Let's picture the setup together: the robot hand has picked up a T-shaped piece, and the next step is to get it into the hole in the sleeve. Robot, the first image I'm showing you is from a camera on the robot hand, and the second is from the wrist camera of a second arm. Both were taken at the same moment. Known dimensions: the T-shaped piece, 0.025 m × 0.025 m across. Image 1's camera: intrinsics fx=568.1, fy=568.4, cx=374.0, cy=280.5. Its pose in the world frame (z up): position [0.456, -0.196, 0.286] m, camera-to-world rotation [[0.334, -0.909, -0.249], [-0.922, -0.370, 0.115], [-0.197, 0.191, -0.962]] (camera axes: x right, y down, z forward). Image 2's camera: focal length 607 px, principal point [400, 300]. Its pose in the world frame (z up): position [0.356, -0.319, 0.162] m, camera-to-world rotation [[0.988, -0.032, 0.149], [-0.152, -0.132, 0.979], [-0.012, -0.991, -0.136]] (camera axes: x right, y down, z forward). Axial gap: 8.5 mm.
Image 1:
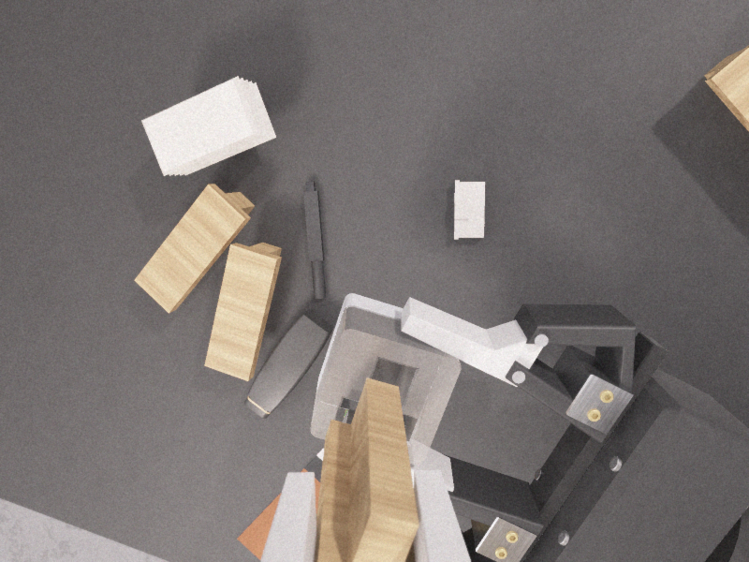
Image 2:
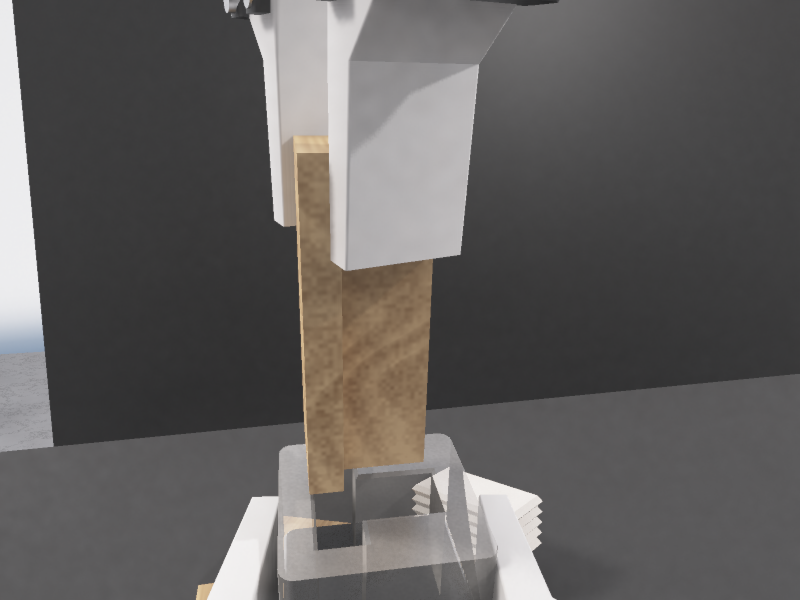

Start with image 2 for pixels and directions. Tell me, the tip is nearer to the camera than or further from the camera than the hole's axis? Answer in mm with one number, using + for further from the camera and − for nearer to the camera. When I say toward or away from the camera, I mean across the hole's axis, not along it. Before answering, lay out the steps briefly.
Image 2: tip at [363, 452], hole at [377, 494]
Image 1: tip at [371, 414], hole at [384, 399]
Let g be the gap along the axis, d the offset away from image 2's camera, and s the offset to the right in image 2
s ≈ -3.2 mm
In image 2 it looks 9.0 mm out along the axis: 0.78 g + 0.63 d + 0.01 s = 9.0
In image 1 it looks -4.9 mm across the axis (right is positive): -0.86 d + 0.51 s = -4.9
Solving: g = 8.5 mm, d = 3.8 mm
So: 3.8

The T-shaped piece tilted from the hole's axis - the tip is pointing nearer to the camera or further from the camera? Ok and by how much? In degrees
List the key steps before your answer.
If it were straight, the T-shaped piece would be seen about 55° from end-on
It's seen about 55° from end-on
Its back end leans 55 - 55 = 0°
So: 0 deg
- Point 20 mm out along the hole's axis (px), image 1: [387, 429]
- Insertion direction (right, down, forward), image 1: [-0.02, -0.27, 0.96]
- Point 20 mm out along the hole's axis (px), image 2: [378, 416]
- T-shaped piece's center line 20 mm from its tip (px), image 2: [363, 372]
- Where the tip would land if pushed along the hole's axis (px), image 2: [363, 483]
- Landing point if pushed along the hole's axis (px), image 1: [370, 402]

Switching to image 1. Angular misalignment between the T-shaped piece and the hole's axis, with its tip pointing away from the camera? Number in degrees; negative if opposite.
0
